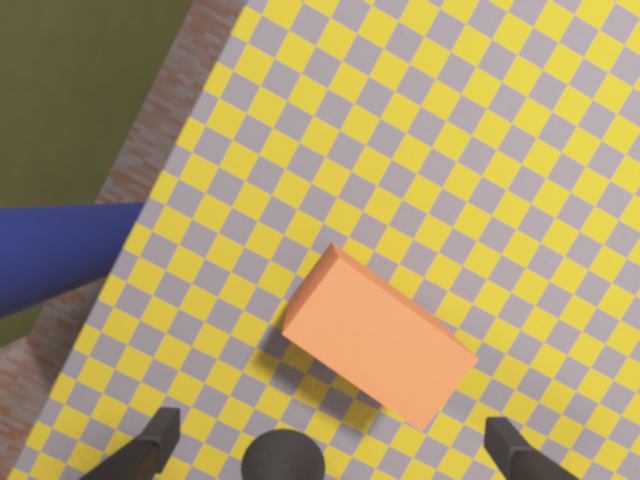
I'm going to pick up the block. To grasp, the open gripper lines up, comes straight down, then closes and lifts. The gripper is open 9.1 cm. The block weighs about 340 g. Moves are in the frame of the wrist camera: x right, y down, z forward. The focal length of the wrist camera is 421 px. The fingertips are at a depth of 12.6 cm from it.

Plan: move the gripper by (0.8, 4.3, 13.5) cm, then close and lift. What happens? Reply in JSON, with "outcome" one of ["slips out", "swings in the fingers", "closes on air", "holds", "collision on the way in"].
{"outcome": "collision on the way in"}

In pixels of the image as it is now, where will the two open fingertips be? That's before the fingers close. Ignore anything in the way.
(265, 397) and (411, 402)

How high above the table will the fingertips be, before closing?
4.9 cm
